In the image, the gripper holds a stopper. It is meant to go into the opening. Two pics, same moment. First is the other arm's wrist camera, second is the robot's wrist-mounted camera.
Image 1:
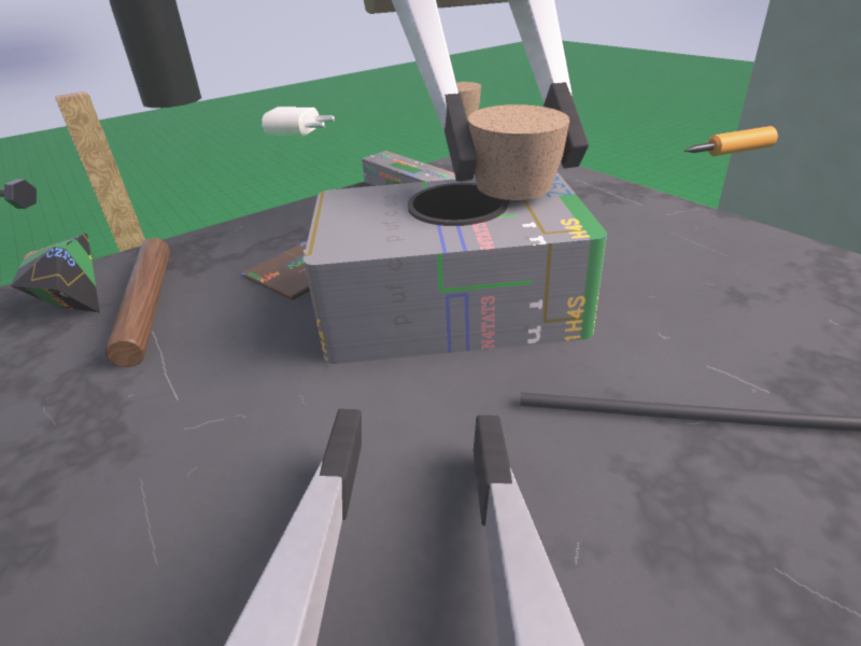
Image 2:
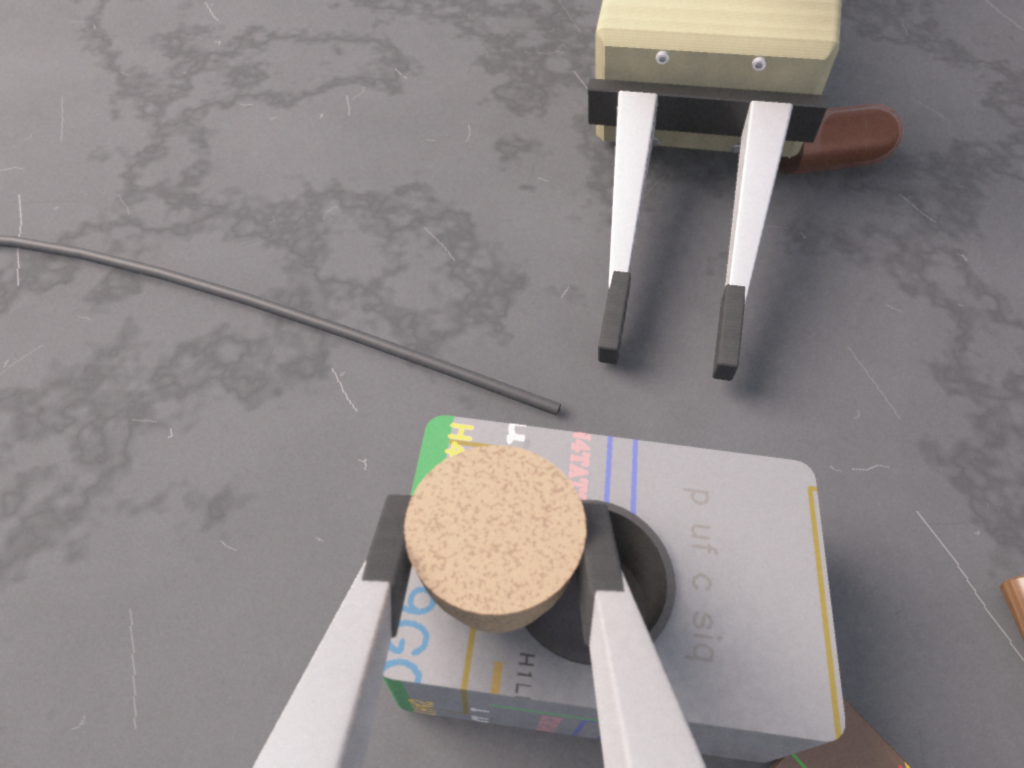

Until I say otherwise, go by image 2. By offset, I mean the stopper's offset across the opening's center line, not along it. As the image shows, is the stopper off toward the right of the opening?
No
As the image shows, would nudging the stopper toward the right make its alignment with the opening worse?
No
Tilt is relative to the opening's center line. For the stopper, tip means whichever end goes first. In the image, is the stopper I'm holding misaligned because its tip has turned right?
Yes
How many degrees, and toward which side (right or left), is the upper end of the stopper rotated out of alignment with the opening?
2.1° to the left
